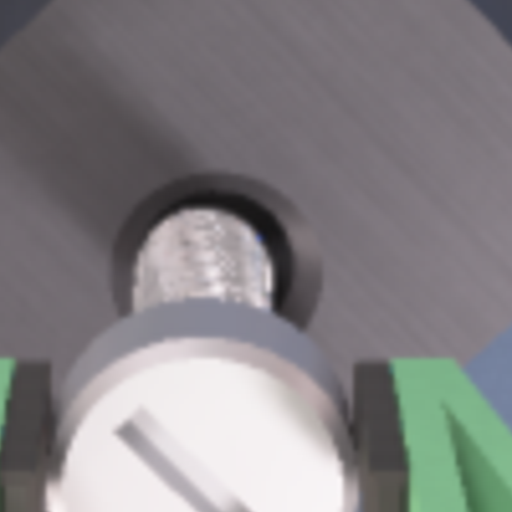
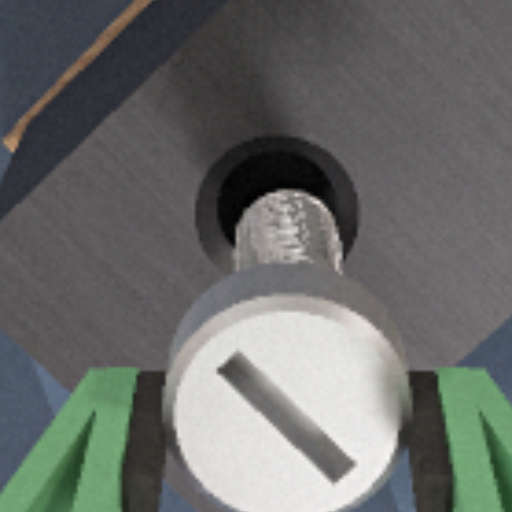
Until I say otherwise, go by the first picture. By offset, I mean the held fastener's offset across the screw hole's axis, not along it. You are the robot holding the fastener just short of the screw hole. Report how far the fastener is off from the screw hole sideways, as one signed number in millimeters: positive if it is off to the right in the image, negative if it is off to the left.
-1 mm

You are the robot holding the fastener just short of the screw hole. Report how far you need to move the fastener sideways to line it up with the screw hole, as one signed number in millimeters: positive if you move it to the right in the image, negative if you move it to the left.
+1 mm

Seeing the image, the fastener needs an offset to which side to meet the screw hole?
The right

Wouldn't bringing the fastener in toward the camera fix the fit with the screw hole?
No

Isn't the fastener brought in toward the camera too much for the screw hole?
Yes
